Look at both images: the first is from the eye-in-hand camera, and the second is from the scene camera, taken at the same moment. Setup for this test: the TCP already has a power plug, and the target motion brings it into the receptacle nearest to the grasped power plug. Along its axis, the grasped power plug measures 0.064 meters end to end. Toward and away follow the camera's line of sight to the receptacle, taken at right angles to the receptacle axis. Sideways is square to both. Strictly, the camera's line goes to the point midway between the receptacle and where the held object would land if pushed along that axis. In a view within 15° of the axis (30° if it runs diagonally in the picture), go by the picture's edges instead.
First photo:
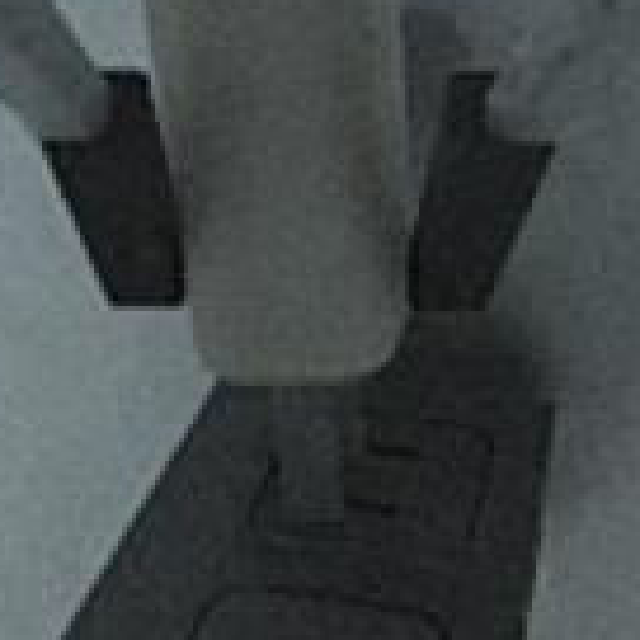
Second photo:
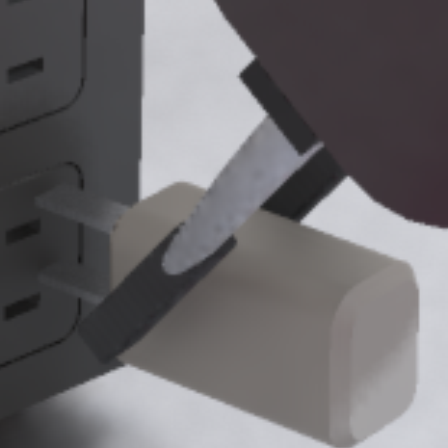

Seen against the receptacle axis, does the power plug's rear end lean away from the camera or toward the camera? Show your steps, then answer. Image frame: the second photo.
If it were straight, the power plug would be seen about 49° from end-on
It's seen about 54° from end-on
Its rear end leans 54 - 49 = 5° away from the camera, so its tip points toward the camera
Final answer: away
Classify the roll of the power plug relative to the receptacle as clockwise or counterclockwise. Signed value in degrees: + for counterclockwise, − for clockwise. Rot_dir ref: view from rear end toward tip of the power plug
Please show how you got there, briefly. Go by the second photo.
Across its tip, its midline runs from [48, 189] to [49, 273]
Matched to the receptacle, that would run from [49, 188] to [48, 273]
So it's rolled about 1° counterclockwise
Final answer: +1
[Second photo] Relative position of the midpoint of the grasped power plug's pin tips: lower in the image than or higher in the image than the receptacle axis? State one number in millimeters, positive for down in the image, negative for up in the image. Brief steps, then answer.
Tip at [48, 231], receptacle at [22, 269]
Gap along the axis ≈ 0.5 mm
Pushed straight in, it lands at [46, 230]
Its miss has a component of 45.8 px up in the image
Scale that way ≈ 6.62 px/mm
Offset = 45.8 / 6.62 = 6.9 mm
Final answer: -6.9
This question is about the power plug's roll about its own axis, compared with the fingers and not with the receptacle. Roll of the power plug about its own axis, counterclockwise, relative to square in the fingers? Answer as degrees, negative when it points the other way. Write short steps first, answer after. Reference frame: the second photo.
Across its tip, its midline runs from [48, 189] to [49, 273]
Square in the fingers, that would run from [42, 193] to [55, 268]
So it's rolled about 12° clockwise
Final answer: -12
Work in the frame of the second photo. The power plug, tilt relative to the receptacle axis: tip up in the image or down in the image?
down
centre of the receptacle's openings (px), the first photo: [376, 477]
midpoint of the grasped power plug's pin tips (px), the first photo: [326, 490]
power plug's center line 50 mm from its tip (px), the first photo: [279, 31]
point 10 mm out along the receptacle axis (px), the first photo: [380, 401]
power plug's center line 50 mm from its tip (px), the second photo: [308, 331]
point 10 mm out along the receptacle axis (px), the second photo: [67, 292]
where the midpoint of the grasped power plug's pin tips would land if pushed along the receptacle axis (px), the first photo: [326, 494]
